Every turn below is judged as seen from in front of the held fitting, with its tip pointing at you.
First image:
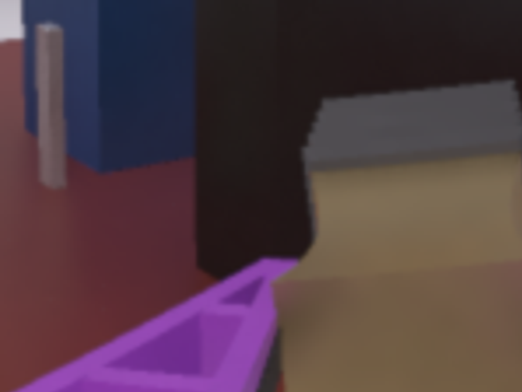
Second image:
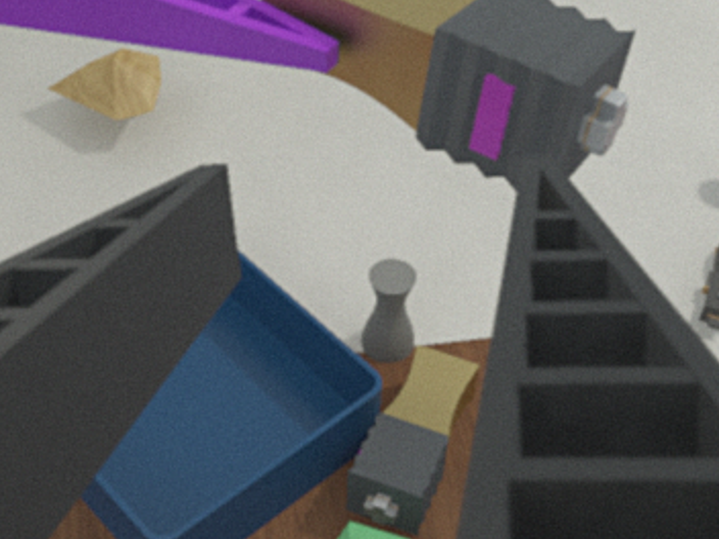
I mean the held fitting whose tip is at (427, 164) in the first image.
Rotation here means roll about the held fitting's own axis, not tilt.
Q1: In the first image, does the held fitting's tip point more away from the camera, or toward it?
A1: Away

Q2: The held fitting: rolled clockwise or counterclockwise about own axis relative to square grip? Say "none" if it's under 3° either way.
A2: Clockwise

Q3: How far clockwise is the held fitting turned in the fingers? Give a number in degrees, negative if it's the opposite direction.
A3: 8
